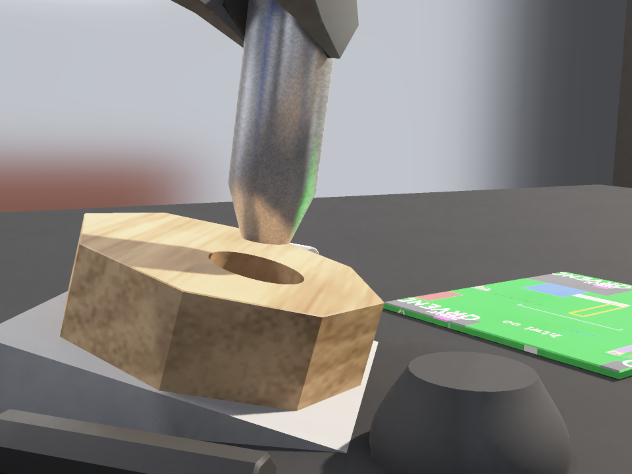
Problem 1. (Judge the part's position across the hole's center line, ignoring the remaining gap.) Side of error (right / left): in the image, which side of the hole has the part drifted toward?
Right
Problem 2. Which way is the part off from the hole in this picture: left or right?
right
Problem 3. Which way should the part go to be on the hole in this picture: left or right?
left
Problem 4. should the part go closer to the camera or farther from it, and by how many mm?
closer to the camera, 2 mm
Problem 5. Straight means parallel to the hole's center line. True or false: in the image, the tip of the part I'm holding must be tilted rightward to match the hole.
False
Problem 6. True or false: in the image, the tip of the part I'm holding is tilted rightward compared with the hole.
True
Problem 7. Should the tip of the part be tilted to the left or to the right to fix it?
The tip should be tilted to the left.
